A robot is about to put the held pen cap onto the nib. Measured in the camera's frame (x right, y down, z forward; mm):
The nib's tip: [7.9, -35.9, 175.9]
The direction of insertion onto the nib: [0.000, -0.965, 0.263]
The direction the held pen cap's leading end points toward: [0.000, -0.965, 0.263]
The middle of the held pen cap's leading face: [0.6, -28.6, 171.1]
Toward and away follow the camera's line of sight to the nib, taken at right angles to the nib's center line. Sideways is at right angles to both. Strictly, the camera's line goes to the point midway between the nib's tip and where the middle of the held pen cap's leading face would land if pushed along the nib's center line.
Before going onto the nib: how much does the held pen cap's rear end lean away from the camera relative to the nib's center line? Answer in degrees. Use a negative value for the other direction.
0

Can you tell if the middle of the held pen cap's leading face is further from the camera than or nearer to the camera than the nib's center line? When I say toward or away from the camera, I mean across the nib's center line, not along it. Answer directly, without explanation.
nearer

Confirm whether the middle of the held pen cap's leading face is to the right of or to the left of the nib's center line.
left
